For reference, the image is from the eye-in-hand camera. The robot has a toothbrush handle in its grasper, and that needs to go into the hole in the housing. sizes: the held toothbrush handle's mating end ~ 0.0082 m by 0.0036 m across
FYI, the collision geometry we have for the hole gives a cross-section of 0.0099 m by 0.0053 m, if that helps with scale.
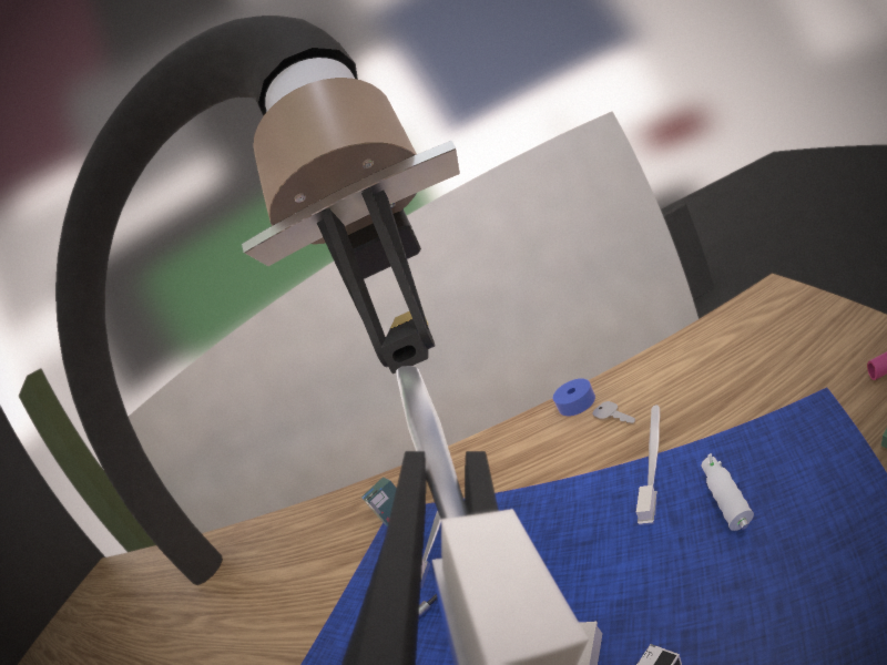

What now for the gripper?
Swing the toothbrush handle's tail end 8 degrees left and 2 degrees away from the camera, pivoting on its leading end. Roll it 23 degrees counterclockwise, as seen from its tail end. Move the toothbrush handle 2 mm left. Then push it straight in.
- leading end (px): (406, 368)
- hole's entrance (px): (404, 353)
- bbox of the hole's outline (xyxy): [392, 345, 416, 362]
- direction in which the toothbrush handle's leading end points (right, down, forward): [-0.18, -0.21, 0.96]
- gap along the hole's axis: 17 mm
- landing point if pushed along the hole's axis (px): (408, 356)
